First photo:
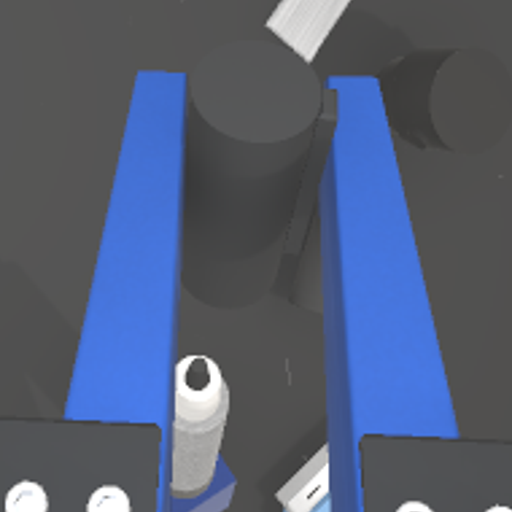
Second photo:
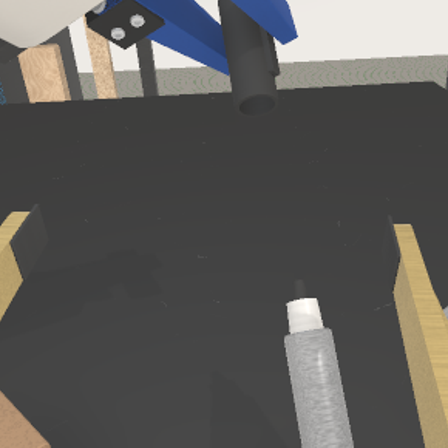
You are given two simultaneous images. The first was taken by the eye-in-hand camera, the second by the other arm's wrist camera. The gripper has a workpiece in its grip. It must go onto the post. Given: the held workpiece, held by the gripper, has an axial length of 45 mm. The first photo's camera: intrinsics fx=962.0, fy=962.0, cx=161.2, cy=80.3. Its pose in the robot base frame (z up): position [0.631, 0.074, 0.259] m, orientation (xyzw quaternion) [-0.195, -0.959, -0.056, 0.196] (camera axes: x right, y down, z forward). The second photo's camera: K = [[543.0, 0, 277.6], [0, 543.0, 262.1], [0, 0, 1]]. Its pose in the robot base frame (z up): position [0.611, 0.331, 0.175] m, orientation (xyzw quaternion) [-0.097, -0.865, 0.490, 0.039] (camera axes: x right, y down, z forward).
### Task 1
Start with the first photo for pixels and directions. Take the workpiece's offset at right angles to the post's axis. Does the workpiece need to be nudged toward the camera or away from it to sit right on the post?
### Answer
Away from it
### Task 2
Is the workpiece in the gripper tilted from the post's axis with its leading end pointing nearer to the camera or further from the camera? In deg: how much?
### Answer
0°
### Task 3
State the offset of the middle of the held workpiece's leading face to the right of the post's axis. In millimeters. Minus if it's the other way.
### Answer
1.9
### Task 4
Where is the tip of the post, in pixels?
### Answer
(199, 364)
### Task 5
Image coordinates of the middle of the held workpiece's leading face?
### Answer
(226, 262)
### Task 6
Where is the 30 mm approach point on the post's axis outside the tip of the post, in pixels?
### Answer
(208, 303)
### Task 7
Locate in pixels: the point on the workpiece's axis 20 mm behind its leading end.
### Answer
(237, 196)
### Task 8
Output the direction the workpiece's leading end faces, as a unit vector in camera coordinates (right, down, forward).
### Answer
[-0.03, 0.63, 0.78]
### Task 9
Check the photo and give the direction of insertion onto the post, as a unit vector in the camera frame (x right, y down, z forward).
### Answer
[-0.03, 0.63, 0.78]
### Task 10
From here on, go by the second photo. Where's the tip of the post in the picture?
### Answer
(298, 281)
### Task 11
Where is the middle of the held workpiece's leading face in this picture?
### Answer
(257, 106)
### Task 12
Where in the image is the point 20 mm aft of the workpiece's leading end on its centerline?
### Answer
(248, 58)
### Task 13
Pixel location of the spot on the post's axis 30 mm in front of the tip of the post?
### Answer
(283, 202)
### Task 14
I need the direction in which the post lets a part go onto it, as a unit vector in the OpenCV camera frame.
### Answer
[0.17, 0.96, -0.23]
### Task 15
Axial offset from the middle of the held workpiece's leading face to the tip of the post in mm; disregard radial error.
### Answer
65.0 mm
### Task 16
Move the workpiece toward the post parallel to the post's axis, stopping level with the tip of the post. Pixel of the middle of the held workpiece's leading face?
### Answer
(287, 277)
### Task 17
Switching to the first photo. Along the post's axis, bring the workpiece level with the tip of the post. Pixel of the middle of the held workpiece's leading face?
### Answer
(200, 409)
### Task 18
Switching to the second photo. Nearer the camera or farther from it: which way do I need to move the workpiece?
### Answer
Farther from it.
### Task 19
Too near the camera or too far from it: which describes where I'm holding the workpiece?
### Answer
Too near the camera.
